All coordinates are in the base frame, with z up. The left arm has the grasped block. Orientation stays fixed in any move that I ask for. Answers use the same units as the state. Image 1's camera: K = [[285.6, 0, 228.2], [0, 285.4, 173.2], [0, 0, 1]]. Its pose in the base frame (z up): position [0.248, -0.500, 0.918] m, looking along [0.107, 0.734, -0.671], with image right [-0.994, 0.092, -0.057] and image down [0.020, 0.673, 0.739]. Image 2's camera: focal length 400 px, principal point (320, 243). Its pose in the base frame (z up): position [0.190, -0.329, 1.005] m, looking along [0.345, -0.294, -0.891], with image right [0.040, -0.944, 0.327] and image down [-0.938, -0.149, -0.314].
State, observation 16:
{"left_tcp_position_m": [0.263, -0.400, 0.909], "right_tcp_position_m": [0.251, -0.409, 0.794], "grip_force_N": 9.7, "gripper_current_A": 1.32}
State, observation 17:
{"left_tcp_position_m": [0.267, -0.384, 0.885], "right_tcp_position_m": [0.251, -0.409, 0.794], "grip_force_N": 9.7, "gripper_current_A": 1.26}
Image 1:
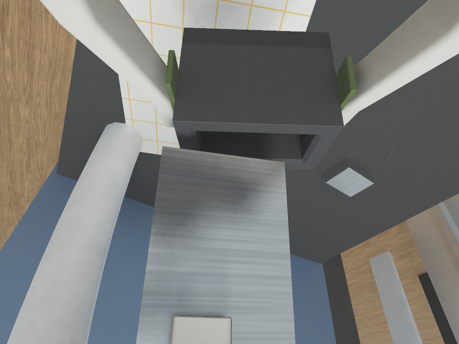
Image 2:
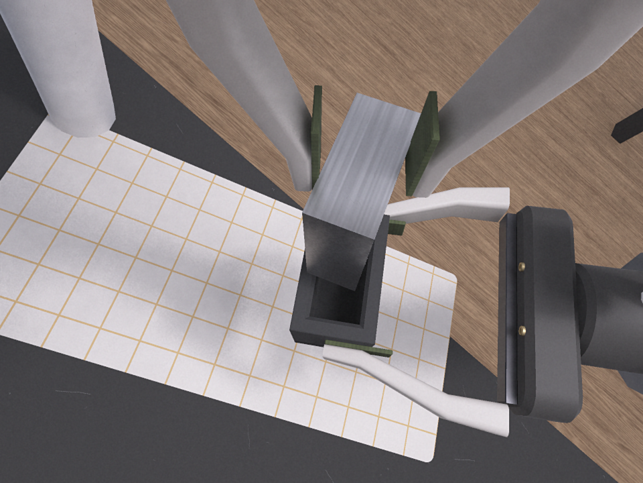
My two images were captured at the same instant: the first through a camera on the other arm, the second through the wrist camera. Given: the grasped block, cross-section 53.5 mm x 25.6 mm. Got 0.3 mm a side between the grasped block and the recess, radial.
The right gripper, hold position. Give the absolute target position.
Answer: [0.251, -0.409, 0.794]
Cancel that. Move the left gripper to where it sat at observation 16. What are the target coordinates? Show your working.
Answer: Now at [0.267, -0.384, 0.885]
Move by [-0.004, -0.016, 0.024]
x: 0.267 - 0.004 = 0.263
y: -0.384 - 0.016 = -0.400
z: 0.885 + 0.024 = 0.909
Answer: [0.263, -0.400, 0.909]
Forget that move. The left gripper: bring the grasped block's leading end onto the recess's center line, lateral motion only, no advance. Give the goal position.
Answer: [0.252, -0.381, 0.884]
